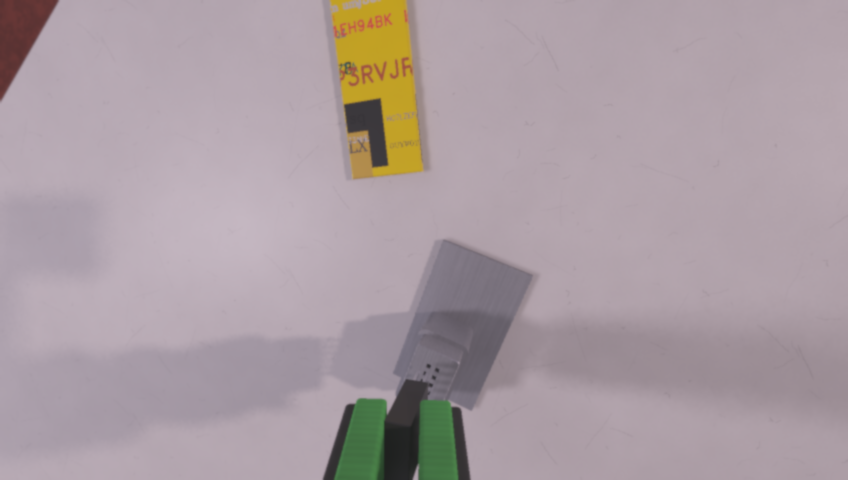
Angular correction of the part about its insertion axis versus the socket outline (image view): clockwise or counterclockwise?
clockwise
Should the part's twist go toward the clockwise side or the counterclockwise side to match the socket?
clockwise
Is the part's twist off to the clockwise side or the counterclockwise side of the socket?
counterclockwise
